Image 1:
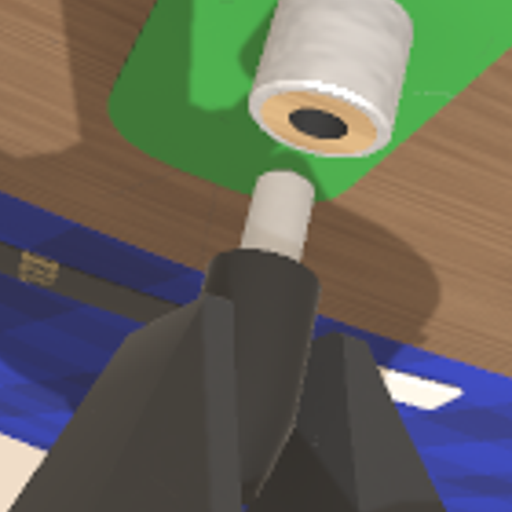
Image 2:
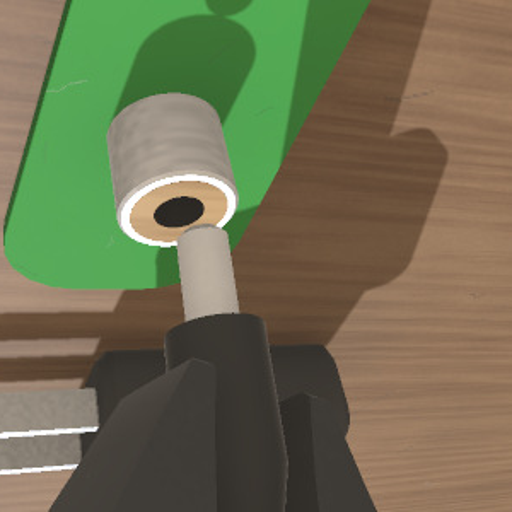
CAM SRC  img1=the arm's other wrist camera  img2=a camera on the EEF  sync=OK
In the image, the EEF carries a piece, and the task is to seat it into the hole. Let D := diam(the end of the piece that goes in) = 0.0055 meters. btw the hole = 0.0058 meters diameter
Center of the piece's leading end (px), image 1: (287, 181)
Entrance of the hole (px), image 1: (318, 123)
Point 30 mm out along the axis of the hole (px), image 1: (236, 429)
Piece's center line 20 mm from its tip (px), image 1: (243, 369)
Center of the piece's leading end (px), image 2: (201, 231)
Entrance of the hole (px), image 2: (179, 212)
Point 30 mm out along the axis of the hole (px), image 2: (229, 479)
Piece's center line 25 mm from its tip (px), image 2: (234, 481)
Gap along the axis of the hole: 5.2 mm
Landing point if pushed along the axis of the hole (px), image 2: (193, 193)
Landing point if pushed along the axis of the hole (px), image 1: (299, 134)
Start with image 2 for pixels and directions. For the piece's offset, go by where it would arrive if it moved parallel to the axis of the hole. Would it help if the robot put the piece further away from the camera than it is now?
Yes
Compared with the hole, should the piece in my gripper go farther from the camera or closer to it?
It should go farther from the camera.
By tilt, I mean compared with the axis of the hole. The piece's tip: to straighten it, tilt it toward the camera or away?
Away, by 10°.
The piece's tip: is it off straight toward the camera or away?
Toward, by 10°.
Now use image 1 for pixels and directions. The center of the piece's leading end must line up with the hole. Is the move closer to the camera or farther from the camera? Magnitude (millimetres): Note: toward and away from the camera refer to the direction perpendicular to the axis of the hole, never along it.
Closer, 3.2 mm
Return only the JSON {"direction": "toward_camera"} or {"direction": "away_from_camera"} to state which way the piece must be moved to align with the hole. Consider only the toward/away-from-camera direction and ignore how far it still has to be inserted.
{"direction": "toward_camera"}
